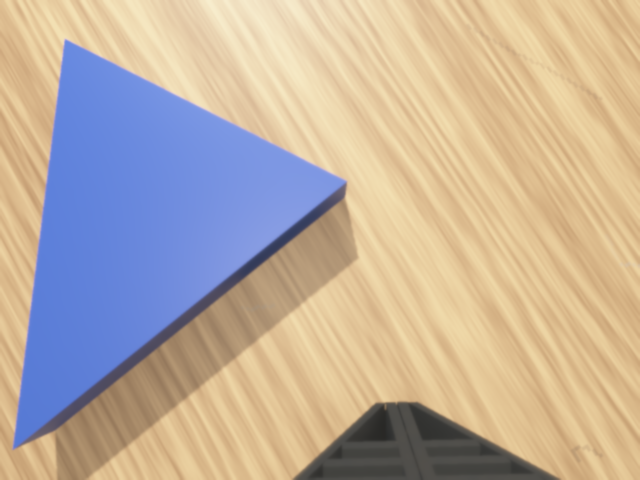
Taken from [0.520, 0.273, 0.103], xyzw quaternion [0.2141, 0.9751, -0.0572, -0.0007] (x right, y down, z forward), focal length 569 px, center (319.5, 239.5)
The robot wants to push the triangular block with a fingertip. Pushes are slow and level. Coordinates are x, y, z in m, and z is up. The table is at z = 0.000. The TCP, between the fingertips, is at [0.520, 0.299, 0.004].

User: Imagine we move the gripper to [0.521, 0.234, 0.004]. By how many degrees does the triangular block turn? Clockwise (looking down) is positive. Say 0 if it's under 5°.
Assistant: -49

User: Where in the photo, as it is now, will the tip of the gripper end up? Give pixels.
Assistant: [236, 109]

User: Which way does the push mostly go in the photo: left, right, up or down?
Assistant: up

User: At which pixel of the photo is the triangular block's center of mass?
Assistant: [155, 223]
